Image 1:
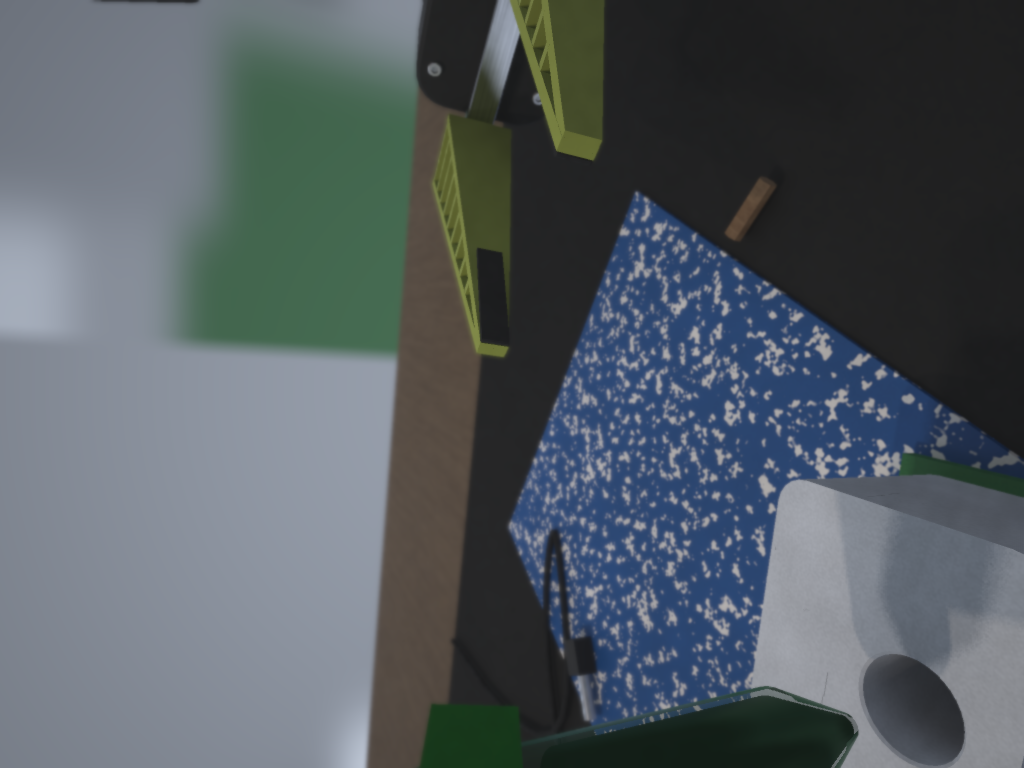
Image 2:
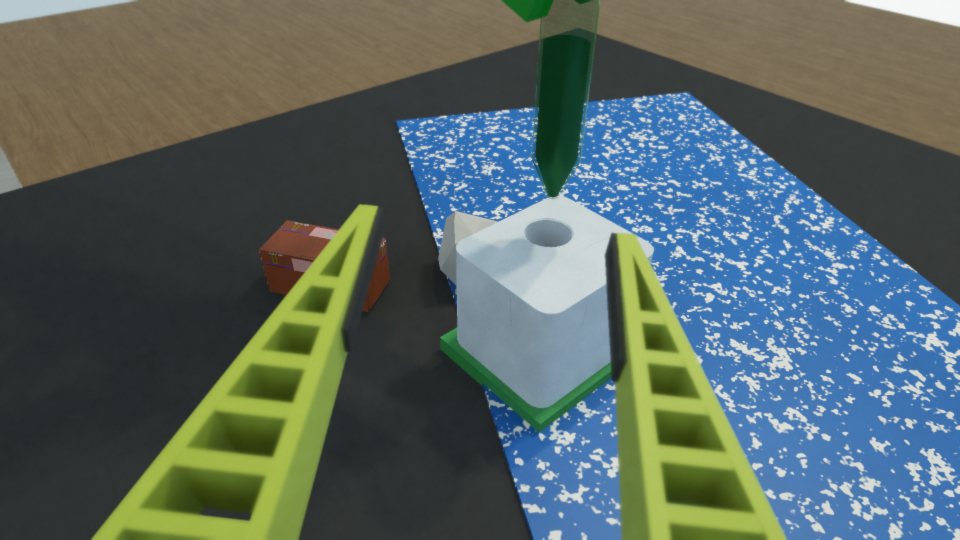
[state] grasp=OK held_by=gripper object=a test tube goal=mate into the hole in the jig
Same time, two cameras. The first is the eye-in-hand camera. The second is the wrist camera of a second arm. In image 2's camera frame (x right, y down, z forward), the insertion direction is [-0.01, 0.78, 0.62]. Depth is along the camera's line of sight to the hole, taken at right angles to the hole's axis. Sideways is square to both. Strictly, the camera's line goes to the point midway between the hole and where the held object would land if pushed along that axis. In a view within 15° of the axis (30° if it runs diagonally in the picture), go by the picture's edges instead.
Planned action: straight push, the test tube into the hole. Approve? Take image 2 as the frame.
Yes. It's lined up and straight, so guide it straight in.

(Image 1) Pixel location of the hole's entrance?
(908, 708)

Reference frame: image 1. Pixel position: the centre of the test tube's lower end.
(846, 725)

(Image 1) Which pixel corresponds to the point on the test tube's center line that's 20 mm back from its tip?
(774, 747)

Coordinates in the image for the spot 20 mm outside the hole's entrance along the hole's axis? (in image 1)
(844, 727)

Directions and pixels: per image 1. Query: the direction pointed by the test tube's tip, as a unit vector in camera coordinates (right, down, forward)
[0.91, 0.04, 0.42]

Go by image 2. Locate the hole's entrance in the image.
(548, 232)

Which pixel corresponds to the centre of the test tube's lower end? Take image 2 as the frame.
(552, 196)

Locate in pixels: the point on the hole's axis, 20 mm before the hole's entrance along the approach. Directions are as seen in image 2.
(551, 193)

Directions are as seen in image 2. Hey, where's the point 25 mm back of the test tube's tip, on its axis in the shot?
(557, 142)

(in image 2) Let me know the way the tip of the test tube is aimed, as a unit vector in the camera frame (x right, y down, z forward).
[-0.01, 0.78, 0.62]

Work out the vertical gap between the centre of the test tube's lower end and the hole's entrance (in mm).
18.7

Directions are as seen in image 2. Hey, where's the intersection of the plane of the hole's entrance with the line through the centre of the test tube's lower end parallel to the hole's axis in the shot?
(549, 232)

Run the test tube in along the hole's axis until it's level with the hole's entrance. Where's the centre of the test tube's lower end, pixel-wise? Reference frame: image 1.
(906, 708)

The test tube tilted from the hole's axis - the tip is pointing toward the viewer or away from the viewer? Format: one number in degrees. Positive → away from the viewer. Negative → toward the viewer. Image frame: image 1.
0
